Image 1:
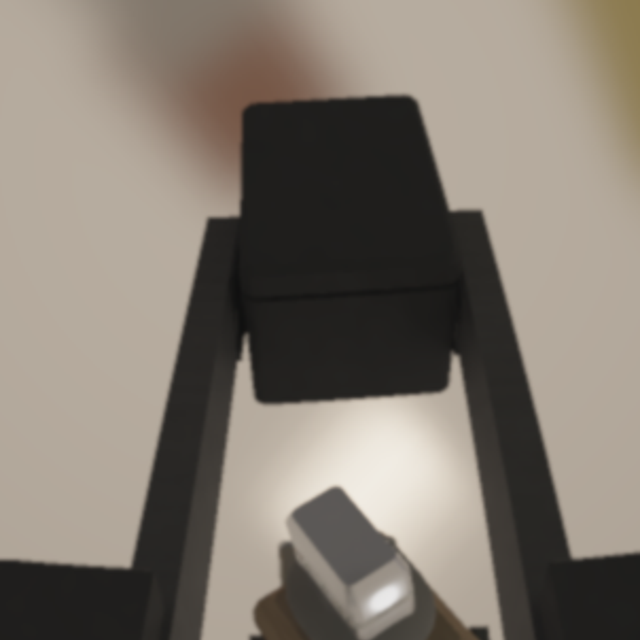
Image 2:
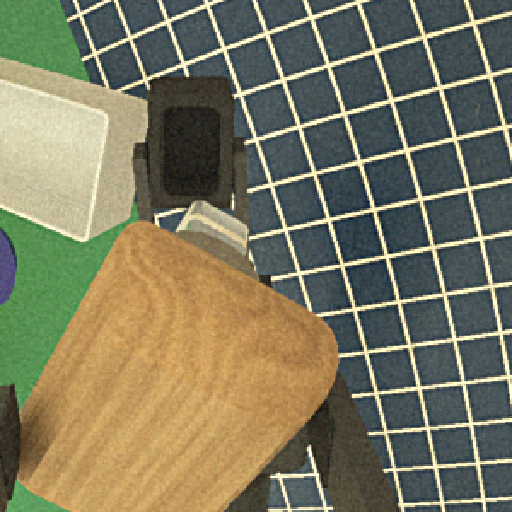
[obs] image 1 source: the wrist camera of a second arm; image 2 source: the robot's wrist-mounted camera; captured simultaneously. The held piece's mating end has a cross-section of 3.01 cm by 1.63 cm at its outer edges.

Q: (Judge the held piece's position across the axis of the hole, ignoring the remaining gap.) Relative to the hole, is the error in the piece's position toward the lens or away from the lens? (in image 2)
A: Away from the lens
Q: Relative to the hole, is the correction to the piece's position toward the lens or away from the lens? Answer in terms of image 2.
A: Toward the lens
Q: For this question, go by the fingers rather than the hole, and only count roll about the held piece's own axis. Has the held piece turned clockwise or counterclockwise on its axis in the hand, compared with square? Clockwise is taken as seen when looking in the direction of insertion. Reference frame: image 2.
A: Clockwise
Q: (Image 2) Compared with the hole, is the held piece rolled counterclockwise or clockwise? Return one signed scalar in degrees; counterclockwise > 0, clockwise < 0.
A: -28
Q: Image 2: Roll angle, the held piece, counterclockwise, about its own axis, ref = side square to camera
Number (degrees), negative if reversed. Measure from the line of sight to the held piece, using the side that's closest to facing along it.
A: -18
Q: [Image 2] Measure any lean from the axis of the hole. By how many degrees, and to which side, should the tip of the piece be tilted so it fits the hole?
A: 7° to the left
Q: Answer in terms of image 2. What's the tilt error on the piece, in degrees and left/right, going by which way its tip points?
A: 7° right
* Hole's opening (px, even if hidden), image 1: (342, 302)
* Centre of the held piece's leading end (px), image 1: (342, 533)
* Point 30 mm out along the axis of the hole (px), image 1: (343, 416)
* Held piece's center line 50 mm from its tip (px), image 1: (367, 628)
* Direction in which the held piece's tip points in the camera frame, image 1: [-0.18, -0.81, -0.55]
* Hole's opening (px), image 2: (191, 153)
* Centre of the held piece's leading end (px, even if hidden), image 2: (197, 247)
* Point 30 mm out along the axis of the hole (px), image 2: (193, 186)
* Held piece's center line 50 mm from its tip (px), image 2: (172, 354)
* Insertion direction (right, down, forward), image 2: [0.07, -0.57, 0.82]
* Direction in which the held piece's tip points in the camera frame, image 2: [0.20, -0.56, 0.80]
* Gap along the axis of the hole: 69.4 mm
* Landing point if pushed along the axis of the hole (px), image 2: (192, 157)
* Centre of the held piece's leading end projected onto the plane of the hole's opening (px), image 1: (339, 309)
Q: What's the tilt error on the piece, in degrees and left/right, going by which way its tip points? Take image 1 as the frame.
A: 7° left
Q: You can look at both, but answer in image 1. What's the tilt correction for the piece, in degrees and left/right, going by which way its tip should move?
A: 7° right
